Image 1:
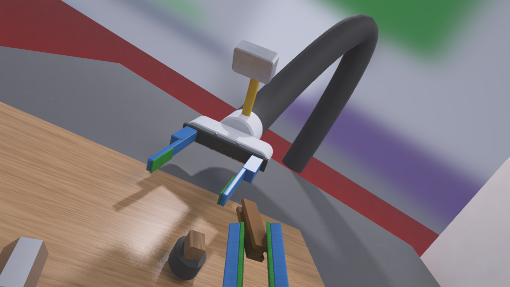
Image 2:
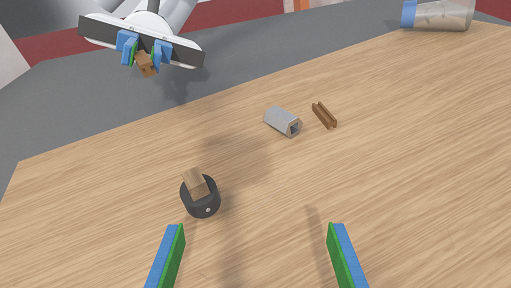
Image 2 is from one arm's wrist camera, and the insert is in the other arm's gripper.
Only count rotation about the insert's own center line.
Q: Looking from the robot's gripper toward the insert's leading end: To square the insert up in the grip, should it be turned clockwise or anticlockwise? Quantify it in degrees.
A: 32° anticlockwise

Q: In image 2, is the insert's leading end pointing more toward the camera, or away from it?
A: Toward

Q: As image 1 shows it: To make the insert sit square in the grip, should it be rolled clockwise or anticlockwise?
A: Anticlockwise

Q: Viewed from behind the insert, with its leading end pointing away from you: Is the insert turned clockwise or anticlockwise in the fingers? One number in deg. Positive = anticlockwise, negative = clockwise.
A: -32

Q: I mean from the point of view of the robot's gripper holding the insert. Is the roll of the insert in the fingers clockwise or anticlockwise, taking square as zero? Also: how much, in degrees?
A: 32° clockwise
